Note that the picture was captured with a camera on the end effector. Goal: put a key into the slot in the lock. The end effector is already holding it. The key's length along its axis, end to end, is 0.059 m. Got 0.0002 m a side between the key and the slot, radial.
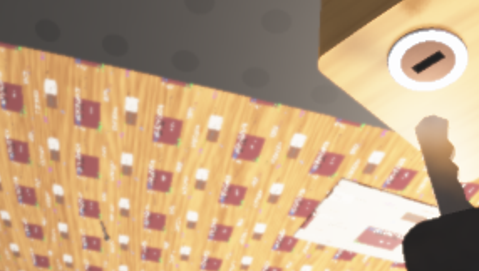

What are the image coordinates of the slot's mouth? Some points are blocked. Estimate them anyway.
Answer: x=428, y=62
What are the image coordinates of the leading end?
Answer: x=429, y=119
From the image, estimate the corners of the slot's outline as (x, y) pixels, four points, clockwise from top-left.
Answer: x=410, y=67, x=439, y=49, x=446, y=56, x=417, y=74
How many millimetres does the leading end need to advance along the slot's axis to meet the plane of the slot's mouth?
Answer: 14.2 mm
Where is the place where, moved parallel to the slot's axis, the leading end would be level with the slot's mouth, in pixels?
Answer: x=423, y=80
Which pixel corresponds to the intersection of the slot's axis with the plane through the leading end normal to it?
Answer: x=435, y=101
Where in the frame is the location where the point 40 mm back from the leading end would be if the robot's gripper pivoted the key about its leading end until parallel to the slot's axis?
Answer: x=453, y=263
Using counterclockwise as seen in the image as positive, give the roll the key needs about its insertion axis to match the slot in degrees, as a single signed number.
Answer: 29
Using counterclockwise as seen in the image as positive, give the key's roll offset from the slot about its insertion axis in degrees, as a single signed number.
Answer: -29
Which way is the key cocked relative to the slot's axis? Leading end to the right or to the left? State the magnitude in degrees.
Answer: left, 6°
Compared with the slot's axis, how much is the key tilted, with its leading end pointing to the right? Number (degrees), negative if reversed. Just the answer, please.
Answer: -6
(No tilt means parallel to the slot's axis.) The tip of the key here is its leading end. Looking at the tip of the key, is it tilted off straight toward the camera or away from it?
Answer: Away
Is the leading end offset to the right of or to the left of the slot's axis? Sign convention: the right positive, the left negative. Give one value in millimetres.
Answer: -2.1
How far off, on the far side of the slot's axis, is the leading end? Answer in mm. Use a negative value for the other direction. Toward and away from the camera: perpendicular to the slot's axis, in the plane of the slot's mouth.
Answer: +6.1
